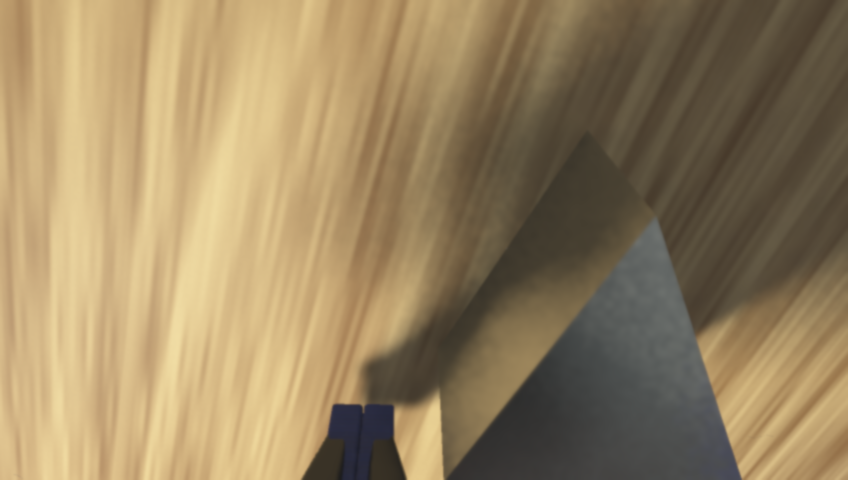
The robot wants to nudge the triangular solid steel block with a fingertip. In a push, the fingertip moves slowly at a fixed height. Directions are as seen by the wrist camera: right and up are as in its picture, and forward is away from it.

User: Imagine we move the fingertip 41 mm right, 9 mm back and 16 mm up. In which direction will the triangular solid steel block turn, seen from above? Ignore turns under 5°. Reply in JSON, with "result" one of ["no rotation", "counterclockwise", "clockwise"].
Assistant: {"result": "no rotation"}

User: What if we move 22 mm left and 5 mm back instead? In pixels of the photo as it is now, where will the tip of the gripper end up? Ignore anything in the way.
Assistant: (261, 432)
